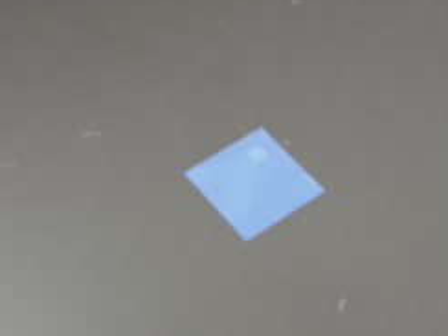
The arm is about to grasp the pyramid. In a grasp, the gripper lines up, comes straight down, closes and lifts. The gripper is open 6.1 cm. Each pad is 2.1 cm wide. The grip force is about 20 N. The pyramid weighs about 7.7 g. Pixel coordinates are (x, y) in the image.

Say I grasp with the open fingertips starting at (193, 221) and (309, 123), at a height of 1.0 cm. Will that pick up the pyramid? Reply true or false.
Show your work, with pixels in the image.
Way in: clear.
The fingers overlap it by 0.7 cm from their tips.
They meet a corner or a slope.
That's too steep for friction to hold.
Answer: false
